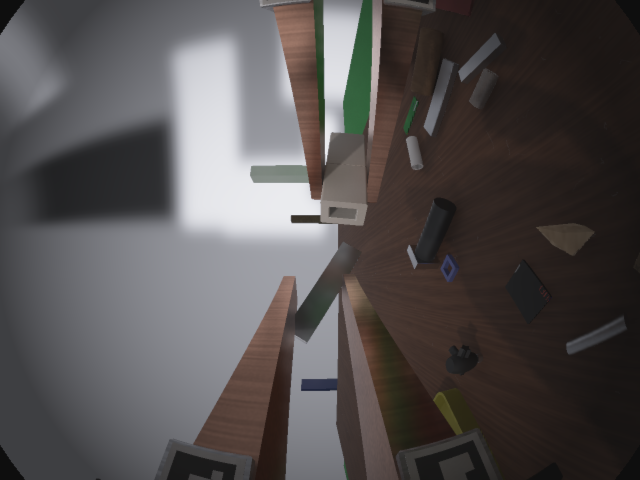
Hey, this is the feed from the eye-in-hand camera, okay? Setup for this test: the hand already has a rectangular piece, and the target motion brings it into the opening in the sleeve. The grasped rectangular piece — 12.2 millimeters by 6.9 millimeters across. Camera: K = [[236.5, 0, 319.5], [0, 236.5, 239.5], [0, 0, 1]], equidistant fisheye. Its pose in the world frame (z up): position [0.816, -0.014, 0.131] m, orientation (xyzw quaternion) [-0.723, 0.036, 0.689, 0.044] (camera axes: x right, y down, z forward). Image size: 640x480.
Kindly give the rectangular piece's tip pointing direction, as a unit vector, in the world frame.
[-0.37, 0.77, -0.52]
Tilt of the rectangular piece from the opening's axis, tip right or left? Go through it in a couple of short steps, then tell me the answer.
Tip at [351, 249]
50 mm back along its center line: [304, 324]
If it were straight, that would be at [345, 337]
The difference has a component of 42.5 px left
At about 2.06 px/mm, that's 42.5 / 2.06 = 20.6 mm
Its back end leans asin(20.6 / 50) = 24° that way, so its tip points right
Final answer: Right
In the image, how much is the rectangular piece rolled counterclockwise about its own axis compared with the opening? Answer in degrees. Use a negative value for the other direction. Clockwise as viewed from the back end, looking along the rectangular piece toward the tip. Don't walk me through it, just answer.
-7
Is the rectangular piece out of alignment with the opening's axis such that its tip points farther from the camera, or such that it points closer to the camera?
Farther
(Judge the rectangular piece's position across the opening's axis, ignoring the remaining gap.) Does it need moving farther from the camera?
No.
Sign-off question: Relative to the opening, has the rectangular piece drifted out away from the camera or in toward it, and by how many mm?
Out away from the camera, 28.3 mm
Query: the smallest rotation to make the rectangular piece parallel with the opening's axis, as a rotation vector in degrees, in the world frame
[22, 11, 0]
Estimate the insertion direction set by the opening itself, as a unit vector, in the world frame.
[-0.44, 0.89, -0.12]
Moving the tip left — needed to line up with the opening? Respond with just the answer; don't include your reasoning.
Yes
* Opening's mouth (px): [342, 213]
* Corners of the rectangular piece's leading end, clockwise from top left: [343, 241], [362, 251], [359, 257], [341, 247]
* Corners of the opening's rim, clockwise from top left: [329, 207], [357, 209], [355, 219], [329, 217]
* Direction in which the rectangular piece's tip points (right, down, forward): [0.51, -0.71, 0.48]
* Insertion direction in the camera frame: [0.11, -0.83, 0.54]
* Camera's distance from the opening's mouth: 11.4 cm
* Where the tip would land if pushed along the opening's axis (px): [351, 245]
